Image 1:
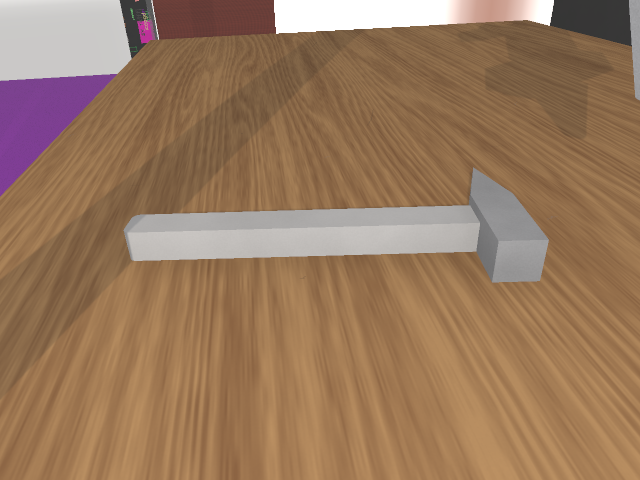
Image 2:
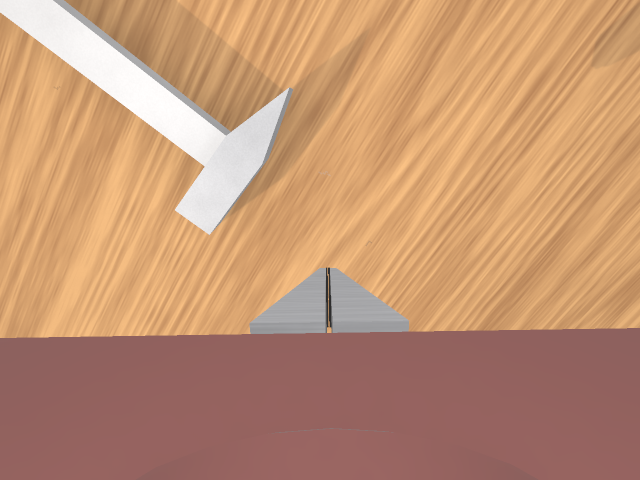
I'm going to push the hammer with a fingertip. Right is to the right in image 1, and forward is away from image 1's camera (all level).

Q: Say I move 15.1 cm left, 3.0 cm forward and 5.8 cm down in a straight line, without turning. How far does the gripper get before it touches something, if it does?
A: All the way
